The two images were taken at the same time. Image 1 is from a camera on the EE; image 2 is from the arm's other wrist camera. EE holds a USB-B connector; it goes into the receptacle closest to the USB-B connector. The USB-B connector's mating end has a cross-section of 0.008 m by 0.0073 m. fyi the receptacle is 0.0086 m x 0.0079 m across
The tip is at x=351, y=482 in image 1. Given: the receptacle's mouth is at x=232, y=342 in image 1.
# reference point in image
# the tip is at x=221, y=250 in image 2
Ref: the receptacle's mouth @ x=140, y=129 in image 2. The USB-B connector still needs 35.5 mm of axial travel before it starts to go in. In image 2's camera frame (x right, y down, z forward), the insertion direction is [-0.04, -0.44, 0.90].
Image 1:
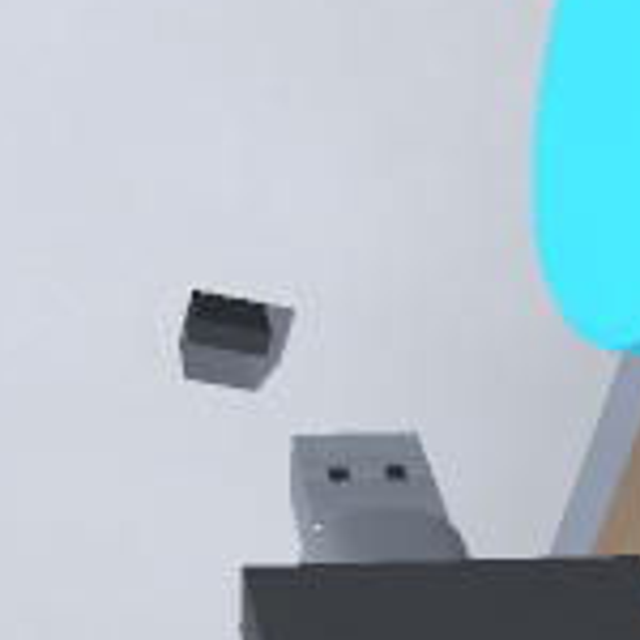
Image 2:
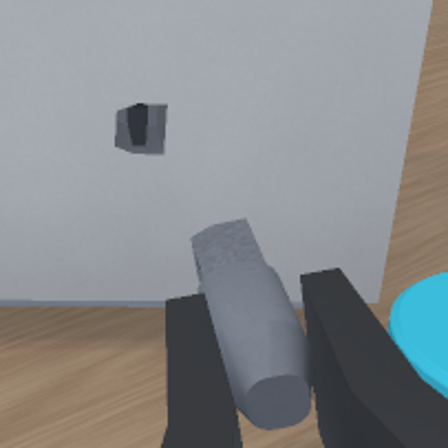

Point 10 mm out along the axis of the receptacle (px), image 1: x=246, y=398
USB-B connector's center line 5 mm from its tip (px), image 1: x=362, y=520
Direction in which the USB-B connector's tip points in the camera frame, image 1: [-0.02, -0.42, 0.91]
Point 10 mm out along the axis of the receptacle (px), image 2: x=146, y=154
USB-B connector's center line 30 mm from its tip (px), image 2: x=272, y=385
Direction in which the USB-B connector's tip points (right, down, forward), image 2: [-0.05, -0.42, 0.90]
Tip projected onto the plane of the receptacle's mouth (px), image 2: x=186, y=141
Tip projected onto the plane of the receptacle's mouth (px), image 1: x=280, y=265
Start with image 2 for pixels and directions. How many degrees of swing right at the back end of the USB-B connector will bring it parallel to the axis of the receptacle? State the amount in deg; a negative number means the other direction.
-1
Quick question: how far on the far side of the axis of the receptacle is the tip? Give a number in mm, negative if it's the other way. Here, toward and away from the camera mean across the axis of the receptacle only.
4.2
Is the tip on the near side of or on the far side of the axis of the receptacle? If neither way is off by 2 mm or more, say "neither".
Far side
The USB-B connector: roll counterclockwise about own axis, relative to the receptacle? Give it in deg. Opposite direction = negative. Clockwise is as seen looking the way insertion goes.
13
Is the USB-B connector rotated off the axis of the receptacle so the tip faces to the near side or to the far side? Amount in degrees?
Far side, 1 deg
